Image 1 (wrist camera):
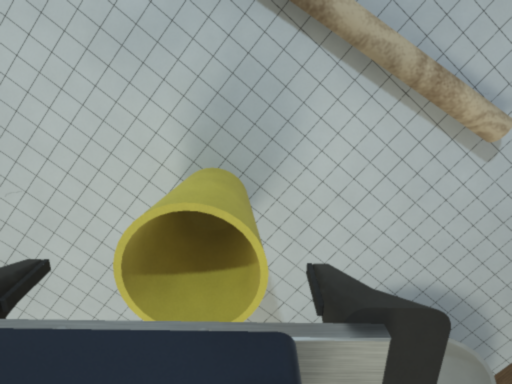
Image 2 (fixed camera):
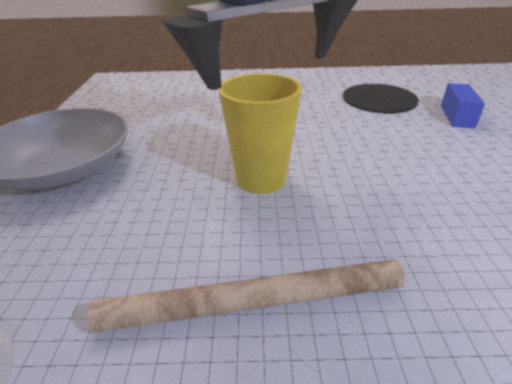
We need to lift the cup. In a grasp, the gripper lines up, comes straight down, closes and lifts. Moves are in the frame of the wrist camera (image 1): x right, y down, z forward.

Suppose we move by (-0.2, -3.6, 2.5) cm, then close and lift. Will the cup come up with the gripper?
No.
